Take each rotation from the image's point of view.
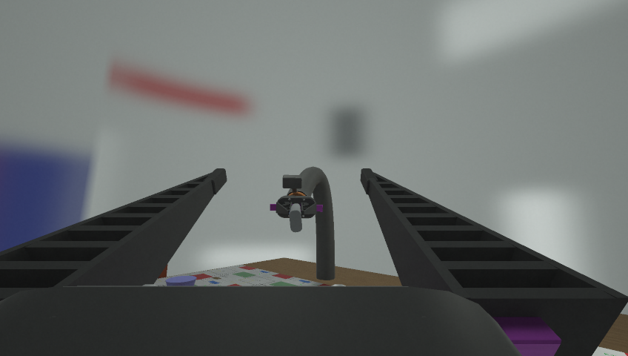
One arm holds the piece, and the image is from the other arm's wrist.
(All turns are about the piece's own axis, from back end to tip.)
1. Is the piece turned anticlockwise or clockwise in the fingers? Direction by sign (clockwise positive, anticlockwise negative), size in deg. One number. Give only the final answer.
-7

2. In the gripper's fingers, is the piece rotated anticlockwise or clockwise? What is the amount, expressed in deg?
Anticlockwise, 7°

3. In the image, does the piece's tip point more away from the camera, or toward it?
Toward
